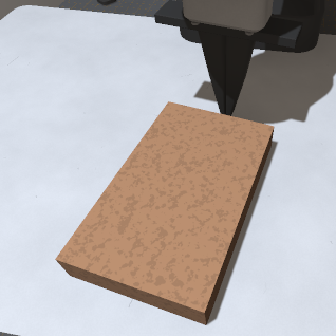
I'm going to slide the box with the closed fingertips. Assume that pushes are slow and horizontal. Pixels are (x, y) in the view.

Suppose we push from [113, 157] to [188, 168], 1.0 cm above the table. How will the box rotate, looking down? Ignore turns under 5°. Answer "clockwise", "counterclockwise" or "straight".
clockwise
